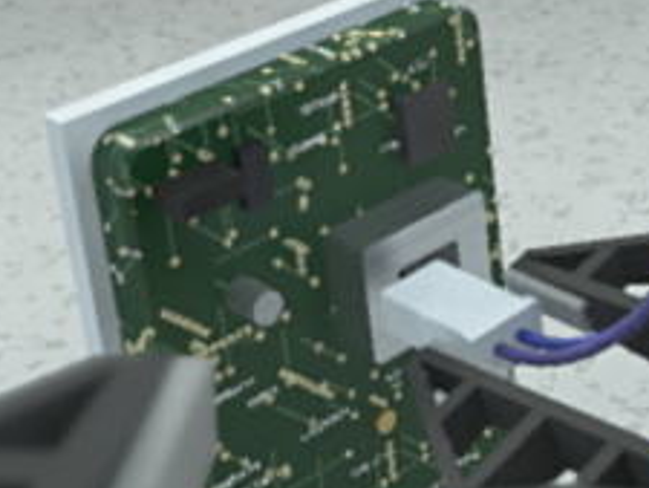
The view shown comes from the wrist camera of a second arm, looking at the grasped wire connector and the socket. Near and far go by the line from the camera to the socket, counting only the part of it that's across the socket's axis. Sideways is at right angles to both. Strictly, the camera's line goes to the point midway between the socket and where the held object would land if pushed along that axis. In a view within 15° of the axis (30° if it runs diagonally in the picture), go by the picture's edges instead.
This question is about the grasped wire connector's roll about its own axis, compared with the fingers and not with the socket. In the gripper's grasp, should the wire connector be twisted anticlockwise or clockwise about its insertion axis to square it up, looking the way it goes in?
Anticlockwise
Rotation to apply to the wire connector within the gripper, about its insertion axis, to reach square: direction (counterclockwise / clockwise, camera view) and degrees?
counterclockwise, 14°
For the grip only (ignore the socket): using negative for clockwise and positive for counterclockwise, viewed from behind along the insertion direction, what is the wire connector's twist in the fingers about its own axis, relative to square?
-14°
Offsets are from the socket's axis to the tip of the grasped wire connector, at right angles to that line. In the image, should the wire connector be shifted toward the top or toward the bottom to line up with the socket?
Toward the top
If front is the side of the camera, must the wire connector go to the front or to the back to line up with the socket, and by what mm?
To the back, 7.7 mm.
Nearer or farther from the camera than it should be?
nearer
